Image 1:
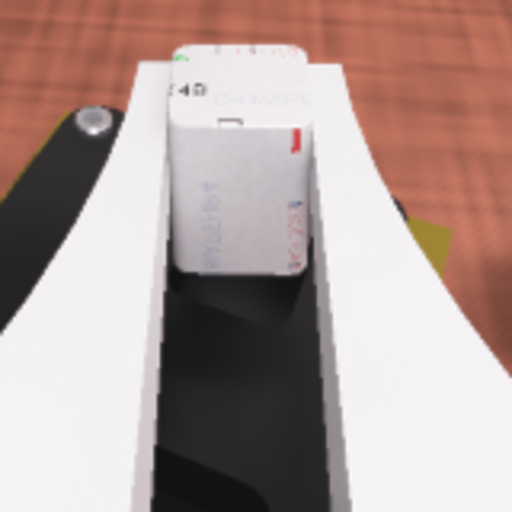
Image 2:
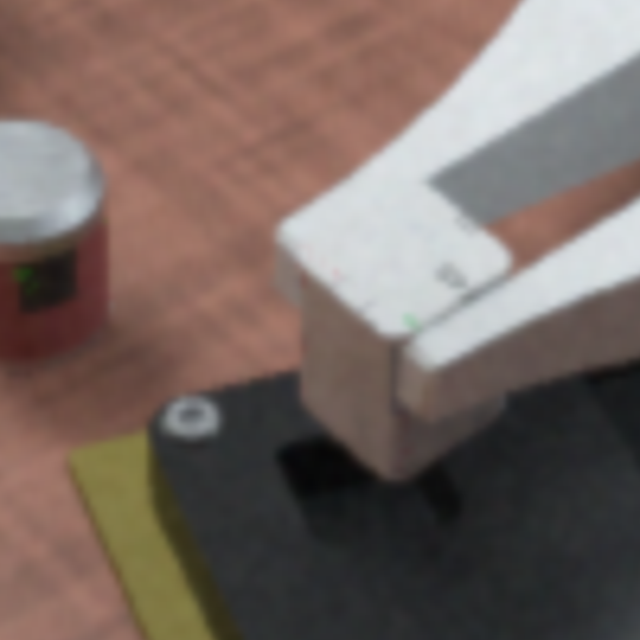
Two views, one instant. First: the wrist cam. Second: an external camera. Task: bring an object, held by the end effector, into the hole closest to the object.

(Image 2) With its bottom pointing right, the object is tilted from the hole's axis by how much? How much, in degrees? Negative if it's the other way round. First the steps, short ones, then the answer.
Bottom at x=401, y=403
20 mm back along its center line: x=403, y=281
If it were straight, that would be at x=410, y=268
The difference has a component of 6.4 px left
At about 9.29 px/mm, that's 6.4 / 9.29 = 0.7 mm
Its back end leans asin(0.7 / 20) = 2° that way, so its bottom points right
Final answer: 2
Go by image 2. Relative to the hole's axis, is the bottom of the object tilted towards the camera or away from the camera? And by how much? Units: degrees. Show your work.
If it were straight, the object would be seen about 46° from end-on
It's seen about 40° from end-on
Its back end leans 46 - 40 = 6° towards the camera, so its bottom points away from the camera
Final answer: away, 6°
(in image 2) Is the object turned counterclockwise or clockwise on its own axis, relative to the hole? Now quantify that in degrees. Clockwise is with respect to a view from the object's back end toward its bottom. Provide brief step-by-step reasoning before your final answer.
Across its bottom, its midline runs from x=342, y=443 to x=459, y=364
Matched to the hole, that would run from x=329, y=425 to x=473, y=381
So it's rolled about 19° counterclockwise
Final answer: counterclockwise, 19°
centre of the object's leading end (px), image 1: x=239, y=226
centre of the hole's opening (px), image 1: x=242, y=260
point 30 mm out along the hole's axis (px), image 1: x=255, y=107
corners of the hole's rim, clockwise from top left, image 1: x=206, y=197, x=320, y=234, x=284, y=333, x=160, y=287
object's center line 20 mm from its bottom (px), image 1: x=239, y=108
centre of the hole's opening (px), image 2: x=369, y=481
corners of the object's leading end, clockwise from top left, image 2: x=293, y=398, x=409, y=321, x=511, y=408, x=393, y=489
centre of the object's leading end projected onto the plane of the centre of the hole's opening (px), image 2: x=397, y=473
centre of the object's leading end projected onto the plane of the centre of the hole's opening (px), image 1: x=235, y=279
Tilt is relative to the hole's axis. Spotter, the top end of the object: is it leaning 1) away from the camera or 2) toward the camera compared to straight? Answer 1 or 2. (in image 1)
1
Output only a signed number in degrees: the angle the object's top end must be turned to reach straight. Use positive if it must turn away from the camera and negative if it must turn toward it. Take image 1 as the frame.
-5
